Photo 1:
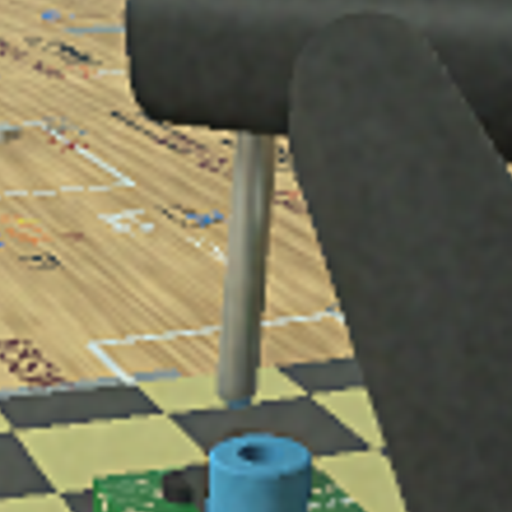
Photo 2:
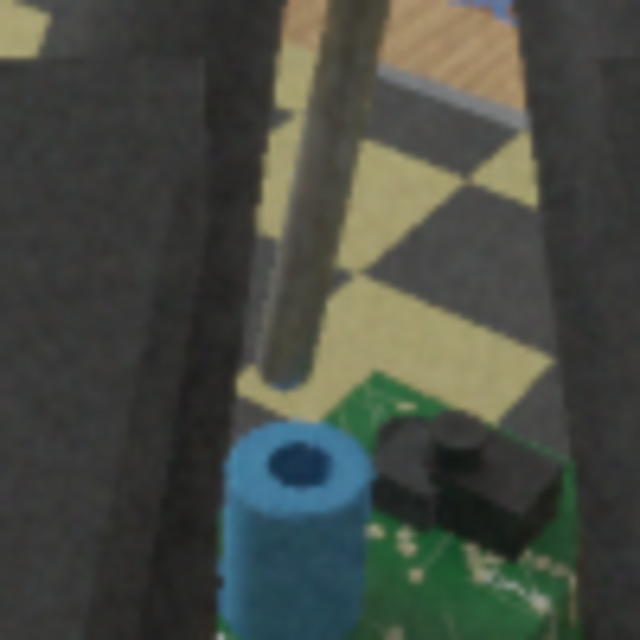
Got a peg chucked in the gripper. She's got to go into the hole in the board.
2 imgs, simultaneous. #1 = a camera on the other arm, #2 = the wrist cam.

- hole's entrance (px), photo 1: (260, 453)
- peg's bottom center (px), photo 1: (234, 406)
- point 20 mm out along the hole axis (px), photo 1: (265, 279)
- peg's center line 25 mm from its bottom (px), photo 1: (253, 178)
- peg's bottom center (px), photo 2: (280, 385)
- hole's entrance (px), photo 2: (301, 465)
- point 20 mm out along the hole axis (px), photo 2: (317, 245)
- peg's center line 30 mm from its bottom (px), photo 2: (351, 44)
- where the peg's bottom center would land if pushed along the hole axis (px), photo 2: (275, 444)
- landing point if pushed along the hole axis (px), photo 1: (233, 454)

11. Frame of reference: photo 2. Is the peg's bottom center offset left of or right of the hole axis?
left

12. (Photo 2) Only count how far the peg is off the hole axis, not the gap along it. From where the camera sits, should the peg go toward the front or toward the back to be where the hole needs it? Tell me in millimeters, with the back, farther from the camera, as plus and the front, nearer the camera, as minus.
-2.2 mm

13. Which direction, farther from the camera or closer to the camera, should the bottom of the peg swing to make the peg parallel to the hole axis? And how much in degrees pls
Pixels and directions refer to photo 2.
farther, 0.5°

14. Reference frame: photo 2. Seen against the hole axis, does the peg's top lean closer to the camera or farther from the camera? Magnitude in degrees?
farther, 0.5°

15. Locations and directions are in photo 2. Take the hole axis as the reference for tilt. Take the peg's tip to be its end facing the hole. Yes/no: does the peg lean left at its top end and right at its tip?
no

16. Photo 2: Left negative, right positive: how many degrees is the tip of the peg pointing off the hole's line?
-6.5°
